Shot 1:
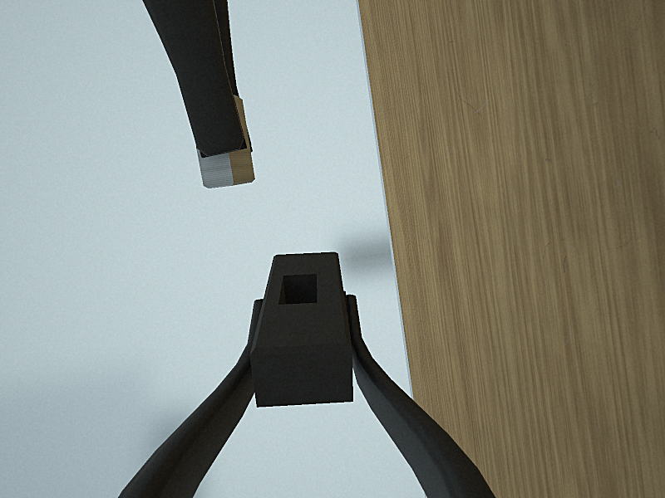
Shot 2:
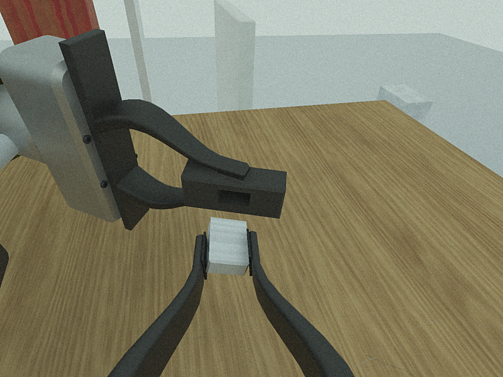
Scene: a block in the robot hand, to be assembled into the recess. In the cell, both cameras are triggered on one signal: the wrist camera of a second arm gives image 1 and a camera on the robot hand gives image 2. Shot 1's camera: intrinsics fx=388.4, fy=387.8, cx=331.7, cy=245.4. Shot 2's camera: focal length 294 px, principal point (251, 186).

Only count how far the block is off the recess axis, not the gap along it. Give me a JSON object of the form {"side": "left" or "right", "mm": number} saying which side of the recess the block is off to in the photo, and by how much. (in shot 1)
{"side": "left", "mm": 15.3}

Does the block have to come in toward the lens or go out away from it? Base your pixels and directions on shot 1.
in

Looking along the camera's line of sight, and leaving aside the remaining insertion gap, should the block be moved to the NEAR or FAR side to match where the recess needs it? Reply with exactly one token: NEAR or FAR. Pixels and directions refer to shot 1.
NEAR

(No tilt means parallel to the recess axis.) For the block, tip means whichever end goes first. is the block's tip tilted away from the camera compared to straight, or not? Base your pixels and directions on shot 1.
no

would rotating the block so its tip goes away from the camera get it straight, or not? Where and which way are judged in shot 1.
yes

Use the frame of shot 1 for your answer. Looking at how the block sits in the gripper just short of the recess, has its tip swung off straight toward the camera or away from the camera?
Its tip has swung 11° toward the camera.

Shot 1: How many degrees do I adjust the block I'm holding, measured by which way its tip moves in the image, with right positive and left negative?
-3°

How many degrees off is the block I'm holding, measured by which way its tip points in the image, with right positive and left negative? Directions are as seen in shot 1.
3°

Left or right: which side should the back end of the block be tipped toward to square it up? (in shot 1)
Right
